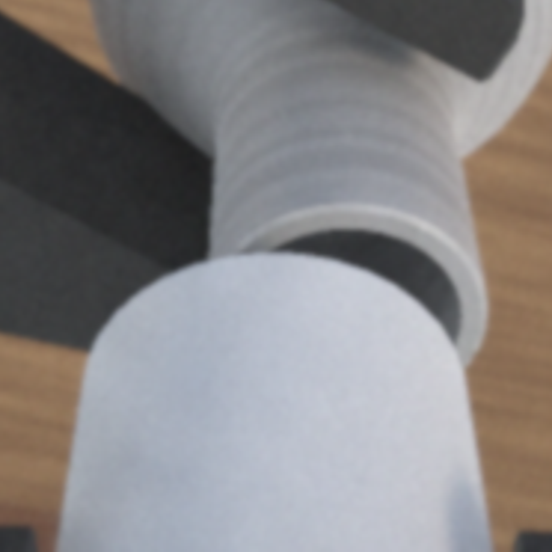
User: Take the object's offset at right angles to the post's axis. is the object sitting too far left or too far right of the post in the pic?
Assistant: too far left

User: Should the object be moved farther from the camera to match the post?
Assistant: No
